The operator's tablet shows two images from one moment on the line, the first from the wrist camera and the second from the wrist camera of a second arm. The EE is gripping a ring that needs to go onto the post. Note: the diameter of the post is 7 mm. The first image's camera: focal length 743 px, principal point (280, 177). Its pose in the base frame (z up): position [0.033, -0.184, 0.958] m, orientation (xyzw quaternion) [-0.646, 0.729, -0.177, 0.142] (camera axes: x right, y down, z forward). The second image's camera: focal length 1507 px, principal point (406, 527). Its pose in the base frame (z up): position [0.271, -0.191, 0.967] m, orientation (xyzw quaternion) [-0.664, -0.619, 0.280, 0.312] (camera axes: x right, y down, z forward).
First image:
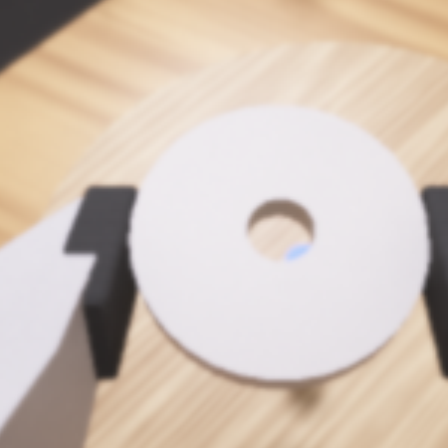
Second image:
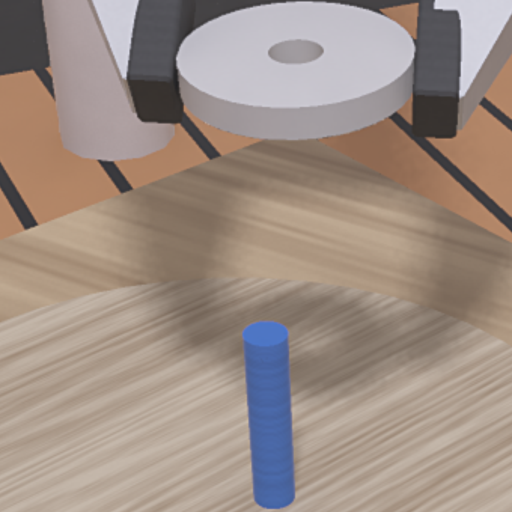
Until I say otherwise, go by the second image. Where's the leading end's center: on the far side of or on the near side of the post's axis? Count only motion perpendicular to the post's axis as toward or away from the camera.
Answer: far side
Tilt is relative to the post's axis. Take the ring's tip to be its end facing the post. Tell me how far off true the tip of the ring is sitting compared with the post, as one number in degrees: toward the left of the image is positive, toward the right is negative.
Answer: -1.8°
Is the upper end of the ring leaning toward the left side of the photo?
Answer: Yes
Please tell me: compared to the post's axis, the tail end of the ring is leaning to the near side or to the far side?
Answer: near side
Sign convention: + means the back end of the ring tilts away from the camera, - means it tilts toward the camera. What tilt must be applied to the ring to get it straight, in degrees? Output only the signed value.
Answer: +2.0
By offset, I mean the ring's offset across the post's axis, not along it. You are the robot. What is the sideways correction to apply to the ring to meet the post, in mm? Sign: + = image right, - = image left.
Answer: -6.5 mm
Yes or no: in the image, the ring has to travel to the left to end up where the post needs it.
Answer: Yes
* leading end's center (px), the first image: (278, 246)
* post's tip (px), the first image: (305, 263)
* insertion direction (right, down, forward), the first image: [-0.02, 0.44, 0.90]
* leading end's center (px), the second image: (298, 84)
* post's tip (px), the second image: (265, 333)
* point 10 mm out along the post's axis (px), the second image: (262, 277)
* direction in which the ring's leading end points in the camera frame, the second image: [0.02, 0.74, 0.68]
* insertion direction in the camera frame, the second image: [-0.01, 0.76, 0.65]
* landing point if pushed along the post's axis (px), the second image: (305, 298)
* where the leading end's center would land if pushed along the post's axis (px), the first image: (274, 325)
